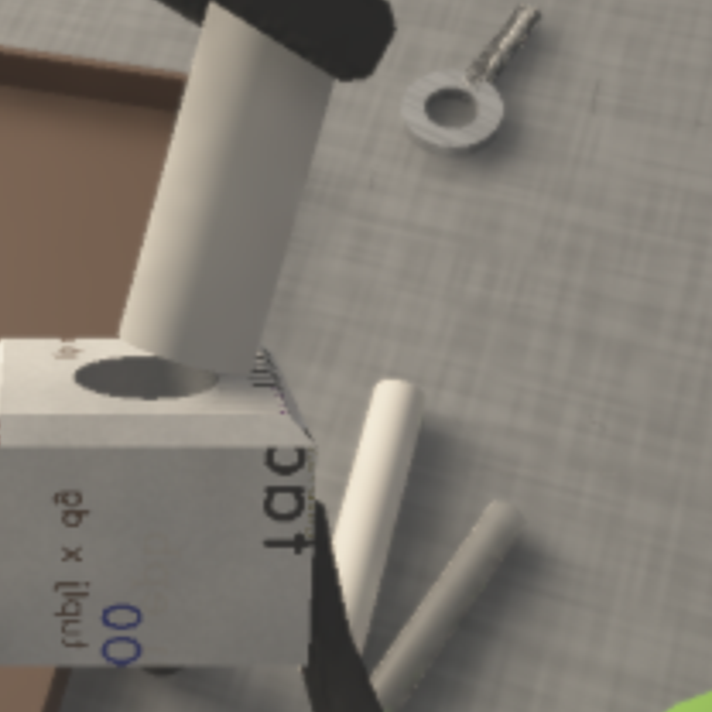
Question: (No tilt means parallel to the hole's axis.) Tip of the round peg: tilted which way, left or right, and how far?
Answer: 14° to the left
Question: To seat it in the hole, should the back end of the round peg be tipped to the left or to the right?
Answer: left
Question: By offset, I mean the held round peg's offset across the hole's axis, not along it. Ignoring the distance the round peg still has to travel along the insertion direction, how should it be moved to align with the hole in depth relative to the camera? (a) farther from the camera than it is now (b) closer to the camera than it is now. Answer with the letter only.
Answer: b
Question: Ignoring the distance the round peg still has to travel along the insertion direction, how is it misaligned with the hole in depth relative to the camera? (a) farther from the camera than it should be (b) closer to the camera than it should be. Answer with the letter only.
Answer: a
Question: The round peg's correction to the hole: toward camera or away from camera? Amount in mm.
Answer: Toward camera, 1.7 mm.
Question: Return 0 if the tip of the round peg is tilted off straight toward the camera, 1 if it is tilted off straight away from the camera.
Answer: 0
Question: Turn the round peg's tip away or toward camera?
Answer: away
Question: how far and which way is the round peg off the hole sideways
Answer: 3.5 mm right
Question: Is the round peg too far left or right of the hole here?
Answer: right
